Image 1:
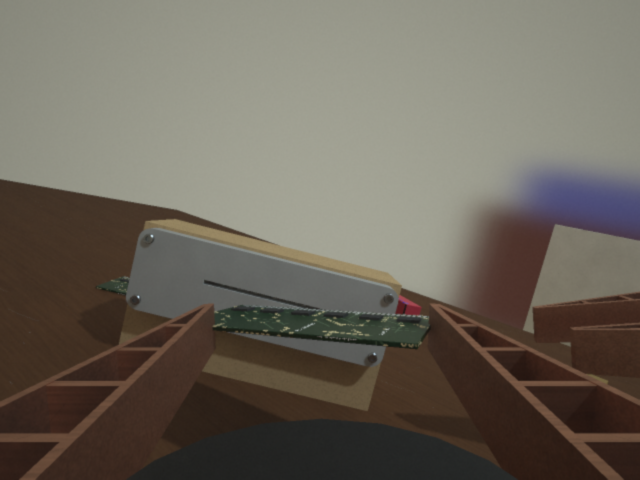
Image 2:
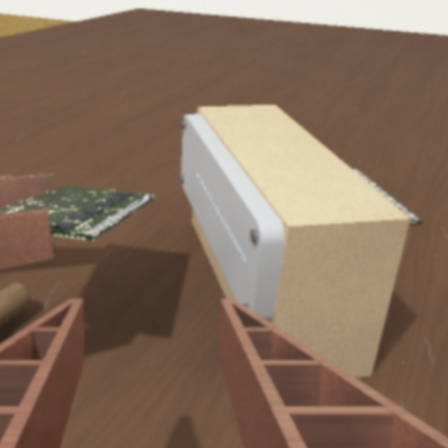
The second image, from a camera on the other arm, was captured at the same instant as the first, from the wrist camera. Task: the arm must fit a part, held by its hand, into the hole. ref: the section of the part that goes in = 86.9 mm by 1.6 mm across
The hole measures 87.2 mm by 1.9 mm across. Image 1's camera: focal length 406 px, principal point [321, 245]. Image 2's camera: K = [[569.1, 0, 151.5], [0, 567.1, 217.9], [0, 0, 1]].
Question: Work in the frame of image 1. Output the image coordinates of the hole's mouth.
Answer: [284, 301]
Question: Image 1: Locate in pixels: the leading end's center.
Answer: [330, 311]
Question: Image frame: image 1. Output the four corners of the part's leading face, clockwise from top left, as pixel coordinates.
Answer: [246, 304], [430, 316], [430, 320], [246, 308]
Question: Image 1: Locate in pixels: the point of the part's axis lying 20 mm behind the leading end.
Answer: [311, 320]
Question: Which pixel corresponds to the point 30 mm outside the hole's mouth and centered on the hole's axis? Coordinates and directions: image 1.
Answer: [279, 316]
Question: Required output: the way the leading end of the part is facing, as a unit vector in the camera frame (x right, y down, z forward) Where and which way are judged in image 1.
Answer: [0.37, 0.00, 0.93]
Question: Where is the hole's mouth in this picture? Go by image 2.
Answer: [217, 208]
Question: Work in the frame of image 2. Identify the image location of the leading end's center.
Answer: [130, 213]
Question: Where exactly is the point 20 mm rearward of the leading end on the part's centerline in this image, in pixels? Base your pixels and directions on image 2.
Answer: [83, 208]
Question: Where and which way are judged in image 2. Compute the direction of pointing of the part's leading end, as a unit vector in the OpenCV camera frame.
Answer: [0.97, 0.11, -0.22]
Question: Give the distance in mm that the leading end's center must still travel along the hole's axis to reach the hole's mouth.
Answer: 41.8 mm
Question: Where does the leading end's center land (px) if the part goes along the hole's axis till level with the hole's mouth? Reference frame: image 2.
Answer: [231, 208]
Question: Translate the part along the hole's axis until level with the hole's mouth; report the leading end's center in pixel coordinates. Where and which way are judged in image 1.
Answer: [327, 292]
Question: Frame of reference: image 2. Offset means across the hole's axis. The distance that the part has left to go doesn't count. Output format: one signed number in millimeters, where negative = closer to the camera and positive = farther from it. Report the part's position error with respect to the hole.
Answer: -23.4
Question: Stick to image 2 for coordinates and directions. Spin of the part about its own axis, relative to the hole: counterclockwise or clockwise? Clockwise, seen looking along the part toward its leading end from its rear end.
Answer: Counterclockwise
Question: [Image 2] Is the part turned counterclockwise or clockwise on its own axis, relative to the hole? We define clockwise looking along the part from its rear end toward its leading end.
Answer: Counterclockwise
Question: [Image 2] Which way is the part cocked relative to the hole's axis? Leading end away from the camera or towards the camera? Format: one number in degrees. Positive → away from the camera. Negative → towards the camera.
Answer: -21
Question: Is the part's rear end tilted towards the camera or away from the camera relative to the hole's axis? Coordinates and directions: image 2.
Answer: Away
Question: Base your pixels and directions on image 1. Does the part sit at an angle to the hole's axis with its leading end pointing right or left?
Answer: Right
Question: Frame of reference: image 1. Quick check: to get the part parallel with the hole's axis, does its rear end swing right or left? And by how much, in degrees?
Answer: 22 deg right
